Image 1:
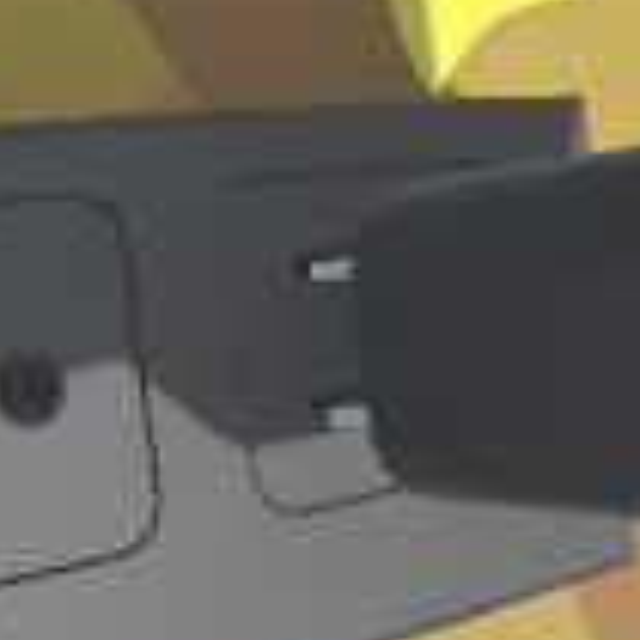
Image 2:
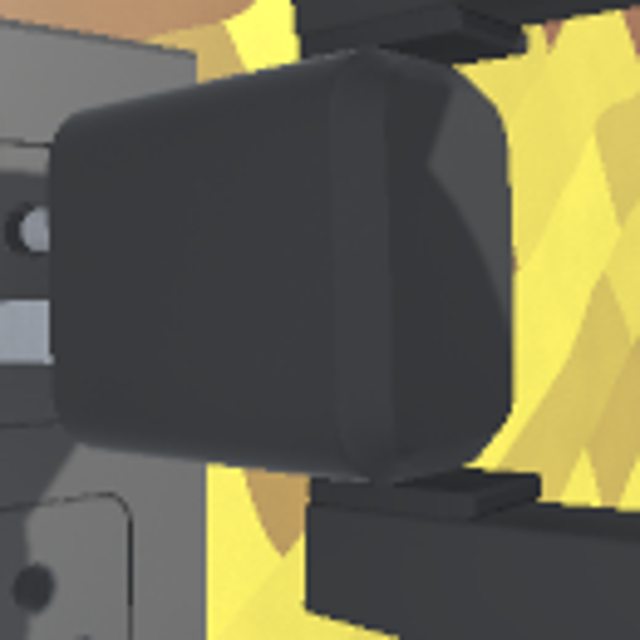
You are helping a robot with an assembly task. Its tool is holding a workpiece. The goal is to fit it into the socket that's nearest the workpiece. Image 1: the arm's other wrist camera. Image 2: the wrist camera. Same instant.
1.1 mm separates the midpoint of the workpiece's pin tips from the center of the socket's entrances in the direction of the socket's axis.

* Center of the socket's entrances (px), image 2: (28, 283)
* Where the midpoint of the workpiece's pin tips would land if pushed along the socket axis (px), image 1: (386, 332)
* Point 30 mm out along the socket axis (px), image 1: (626, 315)
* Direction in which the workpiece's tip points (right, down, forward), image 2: [-0.61, 0.02, 0.79]
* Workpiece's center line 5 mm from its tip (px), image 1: (427, 330)
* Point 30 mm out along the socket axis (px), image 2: (221, 273)
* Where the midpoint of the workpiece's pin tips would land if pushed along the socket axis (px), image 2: (31, 284)
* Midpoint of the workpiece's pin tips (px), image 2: (36, 283)
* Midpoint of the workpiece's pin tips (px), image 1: (393, 332)
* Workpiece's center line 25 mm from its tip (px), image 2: (195, 276)
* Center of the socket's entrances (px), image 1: (386, 328)
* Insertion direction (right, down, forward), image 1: [-0.61, 0.02, 0.79]
